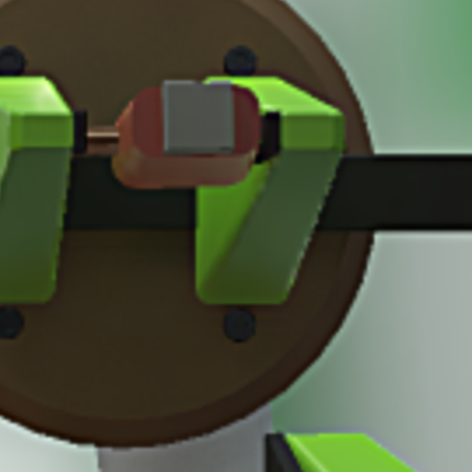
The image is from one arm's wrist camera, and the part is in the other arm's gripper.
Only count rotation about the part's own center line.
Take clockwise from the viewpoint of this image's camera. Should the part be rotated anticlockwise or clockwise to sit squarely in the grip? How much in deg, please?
clockwise, 1°
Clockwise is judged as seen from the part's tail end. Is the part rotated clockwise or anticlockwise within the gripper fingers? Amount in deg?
clockwise, 1°
